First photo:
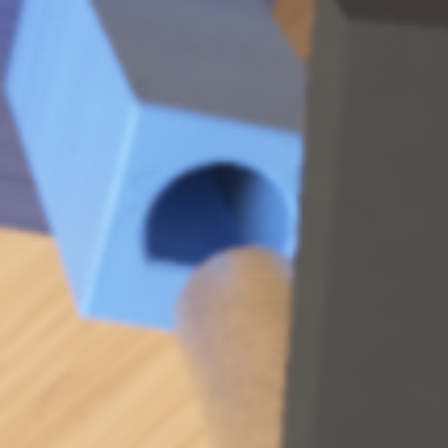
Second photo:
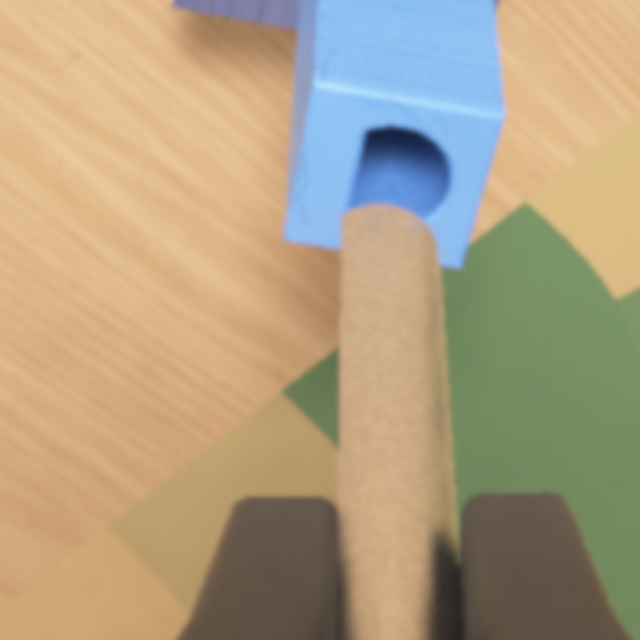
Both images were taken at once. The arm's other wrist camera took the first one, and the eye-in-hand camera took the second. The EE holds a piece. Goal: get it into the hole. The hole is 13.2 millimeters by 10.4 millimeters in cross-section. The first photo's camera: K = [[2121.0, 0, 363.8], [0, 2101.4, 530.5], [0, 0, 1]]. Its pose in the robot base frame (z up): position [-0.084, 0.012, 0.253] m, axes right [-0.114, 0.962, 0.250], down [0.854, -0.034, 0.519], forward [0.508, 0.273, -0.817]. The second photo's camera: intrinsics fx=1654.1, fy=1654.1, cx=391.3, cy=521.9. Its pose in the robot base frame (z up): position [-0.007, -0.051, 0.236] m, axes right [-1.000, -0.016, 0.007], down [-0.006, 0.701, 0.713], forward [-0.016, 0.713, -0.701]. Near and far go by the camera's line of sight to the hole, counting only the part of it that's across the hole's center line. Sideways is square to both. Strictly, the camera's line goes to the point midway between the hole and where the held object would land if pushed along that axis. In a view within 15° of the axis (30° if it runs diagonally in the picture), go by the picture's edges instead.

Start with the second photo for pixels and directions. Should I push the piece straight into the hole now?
Not yet. Tilt the piece's back end 2° away from the viewer, pivoting on its leading end. Twist it 12° clockwise, as seen from its back end. Move the piece 1.4 mm to the right. Then push it straight in.
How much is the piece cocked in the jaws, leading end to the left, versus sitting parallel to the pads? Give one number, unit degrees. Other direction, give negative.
1
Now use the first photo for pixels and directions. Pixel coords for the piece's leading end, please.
[248, 317]
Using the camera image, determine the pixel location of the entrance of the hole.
[220, 233]
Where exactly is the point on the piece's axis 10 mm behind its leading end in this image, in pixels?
[270, 370]
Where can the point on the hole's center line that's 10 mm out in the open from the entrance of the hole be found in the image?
[243, 280]
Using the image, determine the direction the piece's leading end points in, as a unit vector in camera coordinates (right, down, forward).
[-0.22, -0.51, 0.83]
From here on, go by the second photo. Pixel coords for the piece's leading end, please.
[378, 256]
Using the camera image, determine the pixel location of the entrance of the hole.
[391, 181]
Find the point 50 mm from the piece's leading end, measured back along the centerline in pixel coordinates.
[384, 607]
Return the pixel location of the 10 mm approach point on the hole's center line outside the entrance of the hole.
[391, 235]
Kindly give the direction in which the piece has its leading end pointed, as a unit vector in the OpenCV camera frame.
[-0.02, -0.69, 0.73]
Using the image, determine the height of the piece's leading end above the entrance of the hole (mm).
14.2 mm
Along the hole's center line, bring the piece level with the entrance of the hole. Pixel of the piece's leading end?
[378, 179]
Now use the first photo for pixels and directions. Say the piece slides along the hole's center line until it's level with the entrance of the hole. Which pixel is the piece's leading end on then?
[215, 248]
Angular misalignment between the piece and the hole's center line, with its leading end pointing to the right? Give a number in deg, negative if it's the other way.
2
